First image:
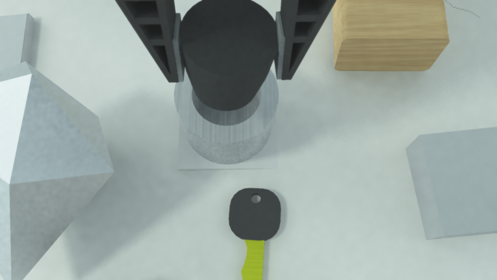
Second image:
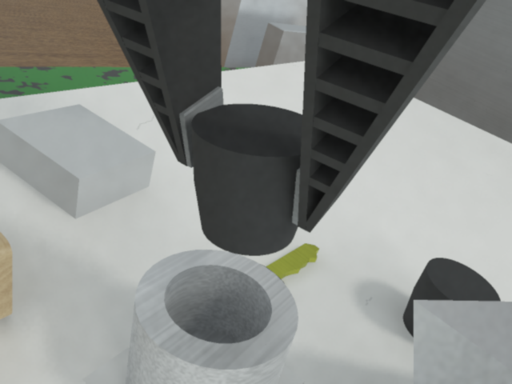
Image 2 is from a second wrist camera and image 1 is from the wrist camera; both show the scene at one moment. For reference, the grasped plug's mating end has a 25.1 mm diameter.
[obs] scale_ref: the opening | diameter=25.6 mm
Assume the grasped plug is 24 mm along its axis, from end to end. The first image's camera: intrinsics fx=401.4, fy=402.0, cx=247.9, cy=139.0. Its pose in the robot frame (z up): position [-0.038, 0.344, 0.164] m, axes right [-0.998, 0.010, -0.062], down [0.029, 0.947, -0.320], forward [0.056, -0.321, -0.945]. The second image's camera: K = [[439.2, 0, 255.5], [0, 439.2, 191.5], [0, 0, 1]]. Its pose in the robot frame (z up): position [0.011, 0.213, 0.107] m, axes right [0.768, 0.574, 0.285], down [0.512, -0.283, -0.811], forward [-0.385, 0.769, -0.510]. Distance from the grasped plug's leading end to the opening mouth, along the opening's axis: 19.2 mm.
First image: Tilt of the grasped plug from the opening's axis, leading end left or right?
left

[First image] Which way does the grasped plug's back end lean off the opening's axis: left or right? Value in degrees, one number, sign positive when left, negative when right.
-5

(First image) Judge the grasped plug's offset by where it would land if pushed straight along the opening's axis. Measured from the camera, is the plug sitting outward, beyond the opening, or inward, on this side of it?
Inward

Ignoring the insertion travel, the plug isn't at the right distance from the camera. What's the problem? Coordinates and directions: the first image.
It's too close to the camera.

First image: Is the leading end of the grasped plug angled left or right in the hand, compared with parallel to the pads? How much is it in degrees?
5 degrees left

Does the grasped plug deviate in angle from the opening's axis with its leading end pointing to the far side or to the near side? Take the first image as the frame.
near side

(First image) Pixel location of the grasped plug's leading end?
(225, 81)

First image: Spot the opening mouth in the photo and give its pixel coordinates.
(226, 93)

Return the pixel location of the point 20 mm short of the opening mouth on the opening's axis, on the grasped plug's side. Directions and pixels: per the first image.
(225, 66)

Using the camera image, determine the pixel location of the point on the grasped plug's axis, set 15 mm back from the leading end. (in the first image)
(228, 53)

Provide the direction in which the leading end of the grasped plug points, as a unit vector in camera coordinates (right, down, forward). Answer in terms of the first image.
[-0.10, 0.40, 0.91]

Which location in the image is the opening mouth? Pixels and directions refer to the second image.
(219, 300)

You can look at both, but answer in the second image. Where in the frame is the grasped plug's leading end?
(248, 226)

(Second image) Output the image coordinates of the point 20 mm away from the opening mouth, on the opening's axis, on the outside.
(235, 231)

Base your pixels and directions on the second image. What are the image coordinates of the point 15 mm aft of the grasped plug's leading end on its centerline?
(255, 166)

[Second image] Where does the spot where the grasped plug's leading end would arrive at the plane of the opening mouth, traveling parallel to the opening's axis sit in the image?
(232, 290)

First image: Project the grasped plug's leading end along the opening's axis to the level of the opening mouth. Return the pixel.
(226, 106)

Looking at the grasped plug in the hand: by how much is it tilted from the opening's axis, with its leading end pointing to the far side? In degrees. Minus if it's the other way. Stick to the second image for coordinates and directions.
2
